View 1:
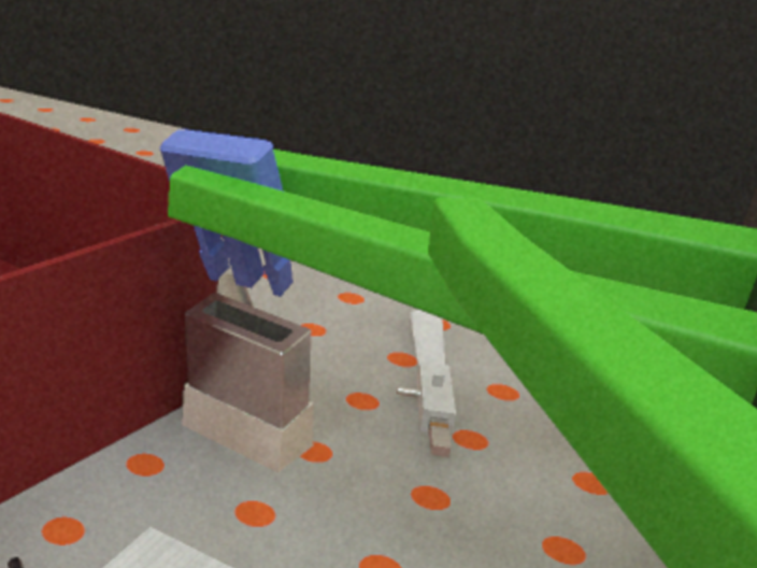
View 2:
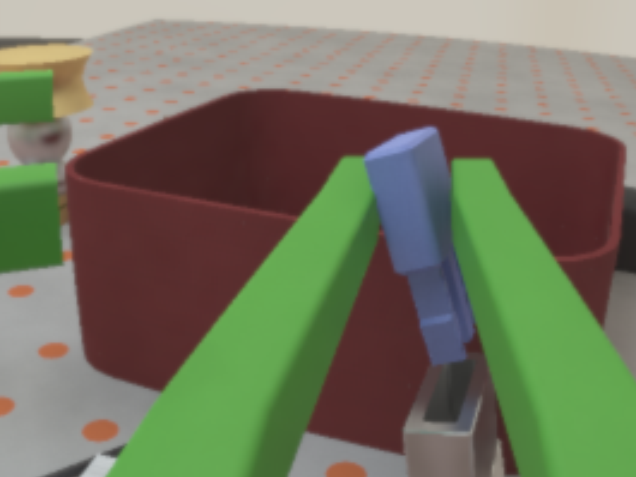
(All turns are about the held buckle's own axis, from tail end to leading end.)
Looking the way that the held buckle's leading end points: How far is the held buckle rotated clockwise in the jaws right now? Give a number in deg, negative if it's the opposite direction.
11

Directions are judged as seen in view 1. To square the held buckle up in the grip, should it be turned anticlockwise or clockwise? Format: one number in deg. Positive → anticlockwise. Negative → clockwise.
11

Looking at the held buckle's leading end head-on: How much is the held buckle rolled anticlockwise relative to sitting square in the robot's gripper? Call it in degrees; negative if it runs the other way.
11

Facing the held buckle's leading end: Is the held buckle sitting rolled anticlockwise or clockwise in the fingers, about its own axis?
Anticlockwise
